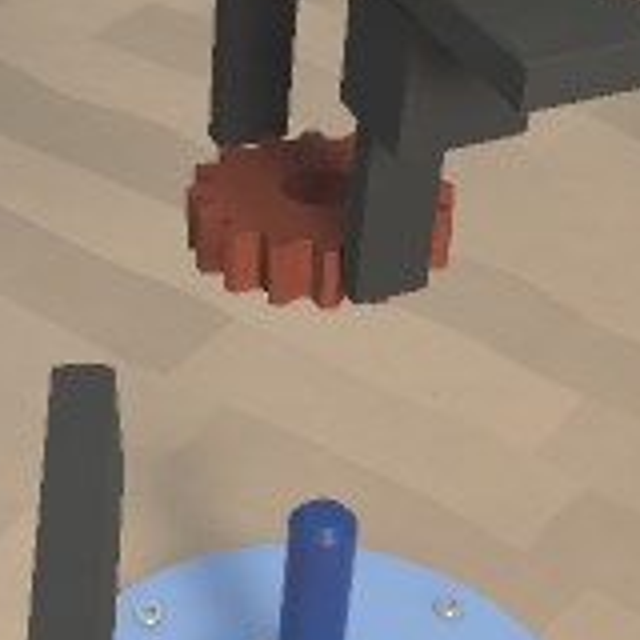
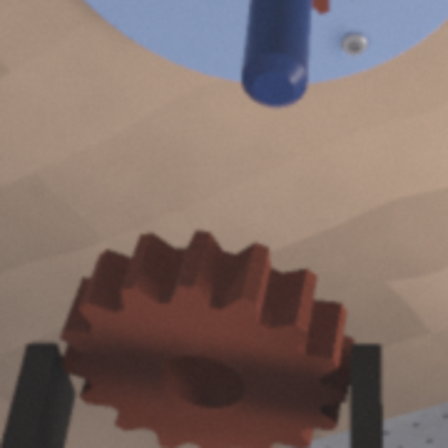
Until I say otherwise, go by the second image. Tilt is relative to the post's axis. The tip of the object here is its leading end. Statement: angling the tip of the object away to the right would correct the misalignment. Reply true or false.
false

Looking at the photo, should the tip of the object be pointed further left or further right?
It should be pointed further left.

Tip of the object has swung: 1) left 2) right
2

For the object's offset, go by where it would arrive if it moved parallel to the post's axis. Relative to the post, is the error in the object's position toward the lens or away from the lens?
Away from the lens

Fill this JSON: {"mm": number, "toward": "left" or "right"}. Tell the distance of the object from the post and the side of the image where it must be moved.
{"mm": 4.5, "toward": "right"}
